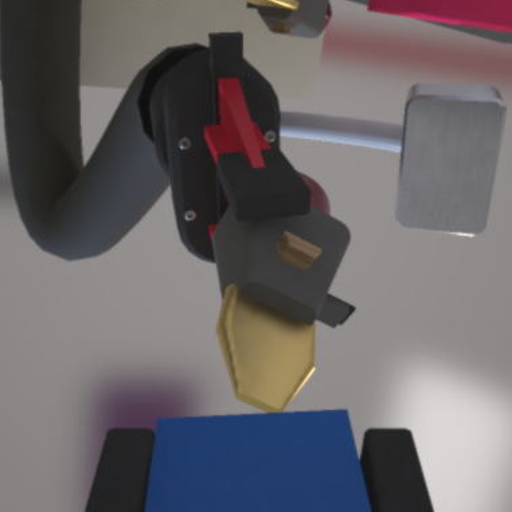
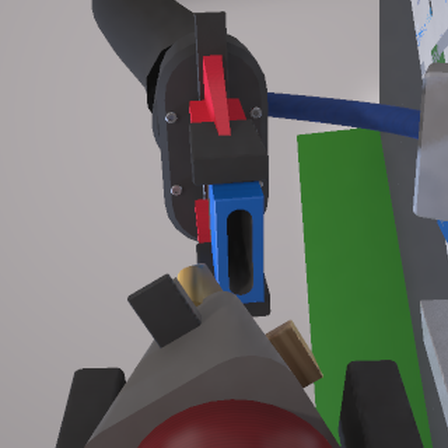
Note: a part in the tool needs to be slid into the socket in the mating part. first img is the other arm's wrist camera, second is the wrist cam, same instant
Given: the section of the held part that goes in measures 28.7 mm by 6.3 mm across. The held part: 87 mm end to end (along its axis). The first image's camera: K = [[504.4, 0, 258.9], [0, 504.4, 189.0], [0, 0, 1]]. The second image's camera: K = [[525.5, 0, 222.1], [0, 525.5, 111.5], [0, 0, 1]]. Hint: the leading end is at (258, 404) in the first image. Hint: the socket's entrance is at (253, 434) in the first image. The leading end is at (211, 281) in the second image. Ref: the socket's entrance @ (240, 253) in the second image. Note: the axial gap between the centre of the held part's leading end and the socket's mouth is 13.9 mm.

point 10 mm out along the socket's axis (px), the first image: (251, 392)
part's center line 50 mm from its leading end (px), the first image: (276, 268)
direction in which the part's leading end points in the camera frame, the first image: [-0.11, 0.50, -0.86]
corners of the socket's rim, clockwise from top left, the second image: (226, 210), (252, 208), (253, 293), (229, 295)
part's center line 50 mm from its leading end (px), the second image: (227, 423)
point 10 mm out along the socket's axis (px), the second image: (244, 274)
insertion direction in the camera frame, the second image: [-0.09, -0.34, 0.94]
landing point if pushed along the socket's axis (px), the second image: (208, 251)
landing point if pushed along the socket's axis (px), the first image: (261, 462)

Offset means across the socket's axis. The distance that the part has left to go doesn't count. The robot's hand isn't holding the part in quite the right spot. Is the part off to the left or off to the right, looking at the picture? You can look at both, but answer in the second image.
It's off to the left.

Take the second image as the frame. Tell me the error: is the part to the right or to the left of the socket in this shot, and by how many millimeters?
To the left, 9.2 millimeters

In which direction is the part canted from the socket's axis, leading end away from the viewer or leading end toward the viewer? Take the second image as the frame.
away

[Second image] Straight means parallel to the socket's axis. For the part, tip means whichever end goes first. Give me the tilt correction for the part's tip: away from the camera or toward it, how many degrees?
Toward the camera, 9.6°

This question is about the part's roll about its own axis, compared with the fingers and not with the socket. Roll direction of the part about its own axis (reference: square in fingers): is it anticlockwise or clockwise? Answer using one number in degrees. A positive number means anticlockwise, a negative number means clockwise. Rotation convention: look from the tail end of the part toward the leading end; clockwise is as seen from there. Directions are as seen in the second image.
28.5

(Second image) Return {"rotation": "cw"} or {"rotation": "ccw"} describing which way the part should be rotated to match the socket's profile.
{"rotation": "cw"}

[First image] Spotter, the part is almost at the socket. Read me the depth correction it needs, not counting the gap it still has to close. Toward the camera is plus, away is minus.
+9.5 mm

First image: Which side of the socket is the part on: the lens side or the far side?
the far side
